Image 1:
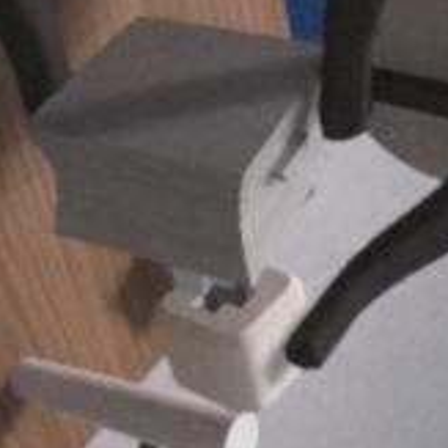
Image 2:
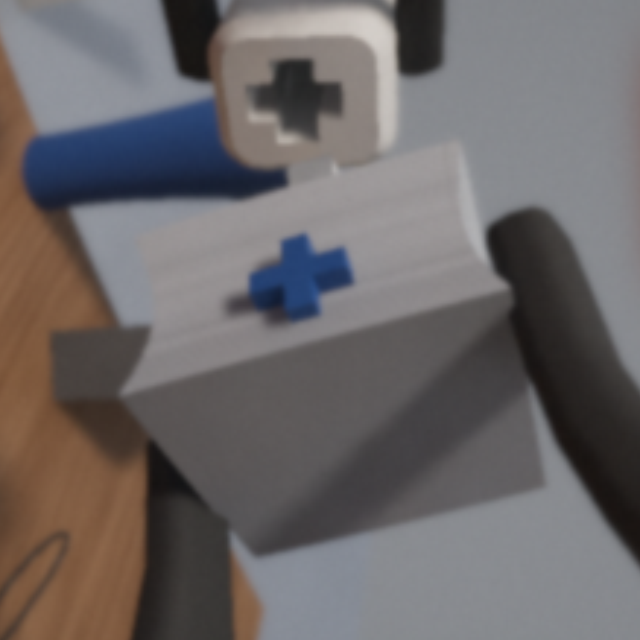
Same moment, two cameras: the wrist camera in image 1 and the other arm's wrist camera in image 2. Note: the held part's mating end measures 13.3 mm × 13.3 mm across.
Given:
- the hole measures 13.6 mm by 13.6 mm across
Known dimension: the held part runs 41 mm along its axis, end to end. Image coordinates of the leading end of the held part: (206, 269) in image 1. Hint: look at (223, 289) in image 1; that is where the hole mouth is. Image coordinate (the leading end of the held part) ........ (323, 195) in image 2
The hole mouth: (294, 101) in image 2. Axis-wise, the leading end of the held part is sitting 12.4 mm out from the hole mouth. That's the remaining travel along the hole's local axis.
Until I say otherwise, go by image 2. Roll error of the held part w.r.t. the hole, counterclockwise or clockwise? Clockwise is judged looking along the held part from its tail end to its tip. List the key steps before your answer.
Across its tip, its midline runs from (278, 208) to (368, 182)
Matched to the hole, that would run from (276, 200) to (370, 190)
So it's rolled about 13° counterclockwise
Answer: Counterclockwise
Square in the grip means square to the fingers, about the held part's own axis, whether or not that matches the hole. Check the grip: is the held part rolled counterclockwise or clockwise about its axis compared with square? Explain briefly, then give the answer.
Across its tip, its midline runs from (278, 208) to (368, 182)
Square in the fingers, that would run from (287, 219) to (361, 169)
So it's rolled about 22° clockwise
Answer: Clockwise
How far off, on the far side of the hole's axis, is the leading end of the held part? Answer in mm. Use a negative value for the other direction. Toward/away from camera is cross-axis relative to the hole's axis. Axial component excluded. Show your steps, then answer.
Image 2: tip at (323, 195), hole at (294, 101)
Image 1: tip at (206, 269), hole at (223, 289)
Let g be the gap along the axis, d the offset away from image 2's camera, and s the offset to the right in image 2
s ≈ 6.2 mm
In image 2 it looks 11.4 mm out along the axis: 0.5 g + 0.87 d - 0.04 s = 11.4
In image 1 it looks 4.4 mm out along the axis: 0.78 g - 0.31 d - 0.54 s = 4.4
Solving: g = 12.4 mm, d = 6.3 mm
Answer: 6.3
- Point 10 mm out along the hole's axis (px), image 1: (215, 250)
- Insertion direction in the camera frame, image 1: [0.10, 0.66, 0.74]
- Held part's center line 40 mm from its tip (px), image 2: (357, 438)
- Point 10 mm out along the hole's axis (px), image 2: (286, 138)
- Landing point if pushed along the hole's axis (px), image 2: (330, 146)
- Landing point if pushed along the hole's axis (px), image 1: (217, 318)
